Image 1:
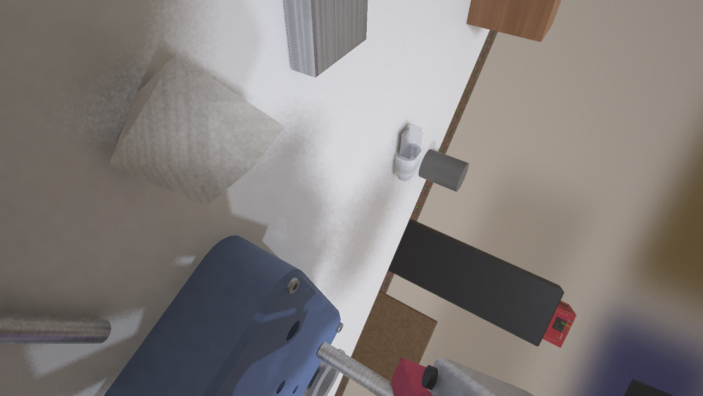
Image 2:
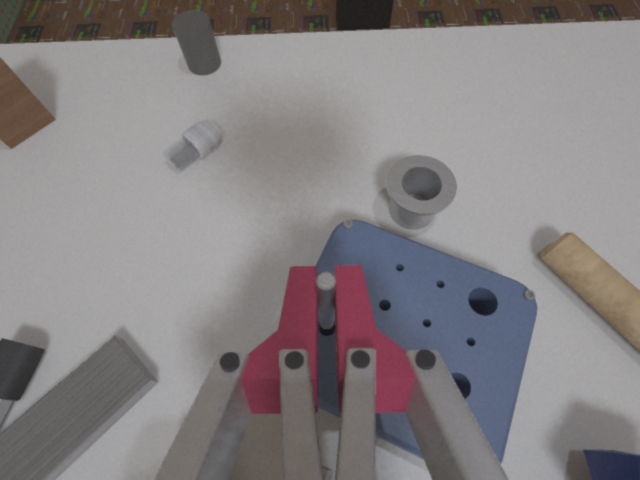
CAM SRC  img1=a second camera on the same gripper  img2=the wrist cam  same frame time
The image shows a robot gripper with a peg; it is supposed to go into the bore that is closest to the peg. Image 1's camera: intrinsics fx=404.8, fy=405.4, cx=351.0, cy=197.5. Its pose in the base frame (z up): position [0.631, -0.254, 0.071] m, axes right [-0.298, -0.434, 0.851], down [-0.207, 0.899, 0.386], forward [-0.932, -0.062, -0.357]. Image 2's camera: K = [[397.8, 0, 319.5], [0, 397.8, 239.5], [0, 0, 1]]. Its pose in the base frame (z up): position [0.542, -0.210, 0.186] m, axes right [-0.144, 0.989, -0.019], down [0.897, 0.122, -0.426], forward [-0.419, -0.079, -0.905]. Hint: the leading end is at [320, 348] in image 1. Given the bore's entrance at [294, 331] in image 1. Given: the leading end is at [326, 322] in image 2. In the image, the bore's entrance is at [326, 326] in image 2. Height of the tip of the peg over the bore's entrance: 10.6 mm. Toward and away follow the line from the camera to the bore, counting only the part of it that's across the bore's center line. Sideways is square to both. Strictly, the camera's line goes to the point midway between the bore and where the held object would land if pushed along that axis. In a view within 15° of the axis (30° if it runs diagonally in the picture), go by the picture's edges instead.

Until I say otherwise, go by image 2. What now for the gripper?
Shift the peg 0.7 mm toward the top of the picture. Then guide it straight in.
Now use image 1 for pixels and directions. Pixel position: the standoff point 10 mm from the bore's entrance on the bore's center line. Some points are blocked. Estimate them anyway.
[319, 347]
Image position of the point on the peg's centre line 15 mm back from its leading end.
[361, 374]
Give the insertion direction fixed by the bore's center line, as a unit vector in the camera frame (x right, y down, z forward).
[-0.85, -0.39, 0.36]
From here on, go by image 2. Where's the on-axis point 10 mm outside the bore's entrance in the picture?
[326, 321]
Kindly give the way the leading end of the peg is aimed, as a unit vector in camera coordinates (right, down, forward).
[0.02, 0.43, 0.90]
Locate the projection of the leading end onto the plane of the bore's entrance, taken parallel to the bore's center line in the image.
[326, 328]
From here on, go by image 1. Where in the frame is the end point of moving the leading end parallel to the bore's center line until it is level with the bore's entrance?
[293, 331]
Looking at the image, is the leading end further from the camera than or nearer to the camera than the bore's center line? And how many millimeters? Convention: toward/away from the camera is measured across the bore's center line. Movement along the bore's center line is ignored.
Nearer, 0.7 mm
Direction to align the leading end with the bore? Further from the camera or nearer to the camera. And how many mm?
Further, 0.7 mm
